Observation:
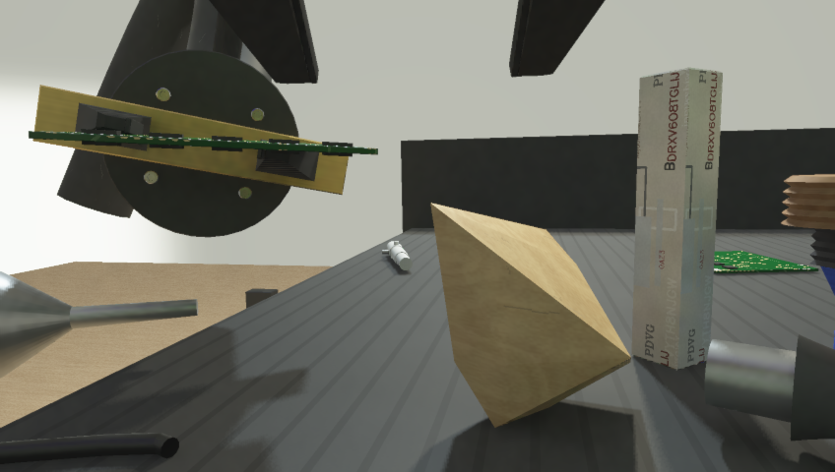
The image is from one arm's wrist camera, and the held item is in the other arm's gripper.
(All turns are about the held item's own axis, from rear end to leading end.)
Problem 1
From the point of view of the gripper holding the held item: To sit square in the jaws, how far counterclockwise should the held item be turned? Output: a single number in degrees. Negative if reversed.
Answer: 9
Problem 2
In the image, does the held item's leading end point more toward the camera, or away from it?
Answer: Toward
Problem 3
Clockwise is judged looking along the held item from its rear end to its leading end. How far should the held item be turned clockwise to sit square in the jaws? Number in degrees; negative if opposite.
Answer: -9
